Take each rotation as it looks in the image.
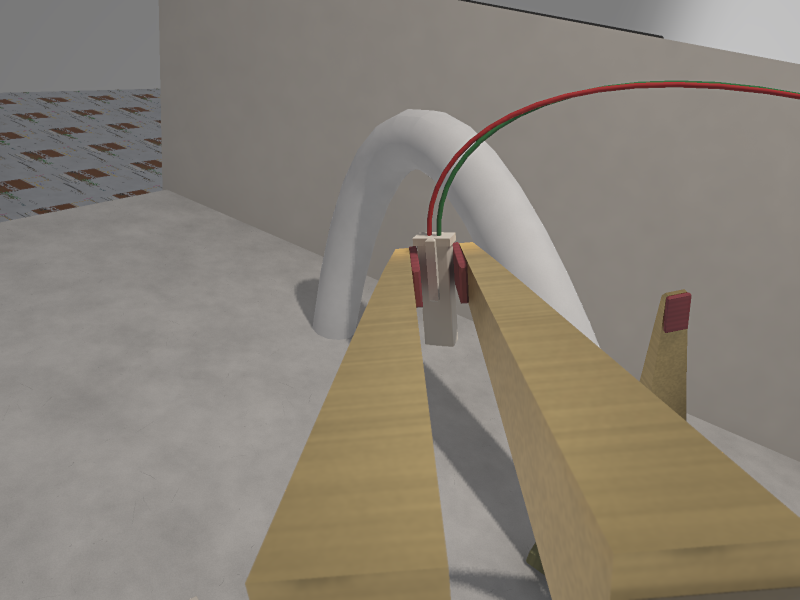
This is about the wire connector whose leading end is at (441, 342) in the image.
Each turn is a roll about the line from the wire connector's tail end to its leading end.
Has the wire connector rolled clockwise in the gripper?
yes
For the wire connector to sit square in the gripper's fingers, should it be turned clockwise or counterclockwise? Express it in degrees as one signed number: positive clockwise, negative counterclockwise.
-21
